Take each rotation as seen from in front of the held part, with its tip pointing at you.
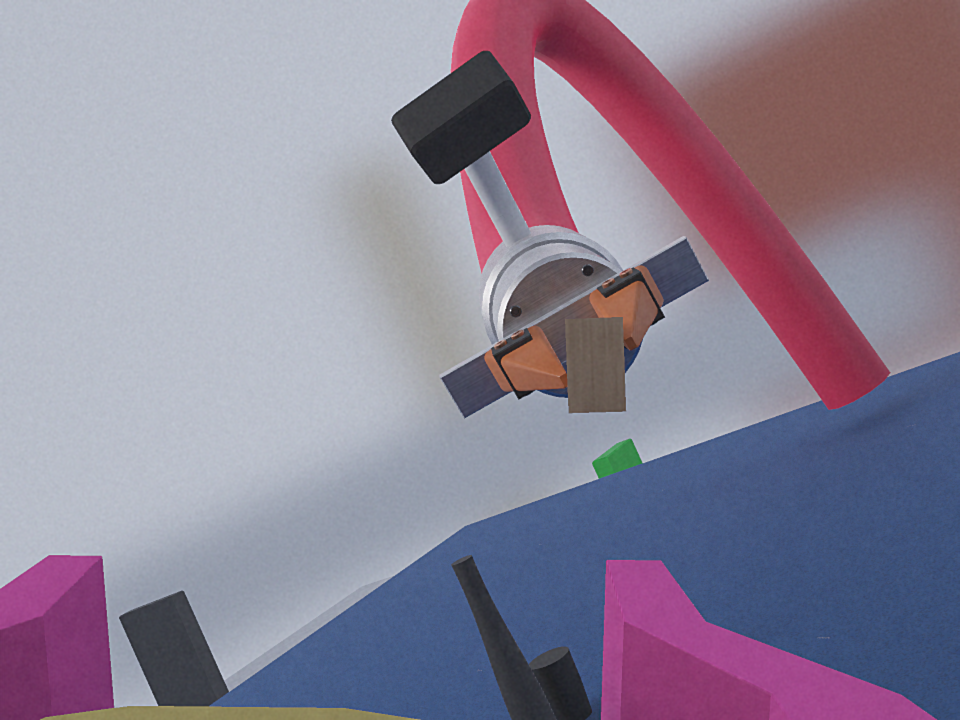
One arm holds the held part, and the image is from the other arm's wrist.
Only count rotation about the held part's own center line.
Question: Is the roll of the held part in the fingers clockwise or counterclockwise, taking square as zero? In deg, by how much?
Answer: clockwise, 27°
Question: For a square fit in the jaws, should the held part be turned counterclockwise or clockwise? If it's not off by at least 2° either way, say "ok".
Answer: counterclockwise
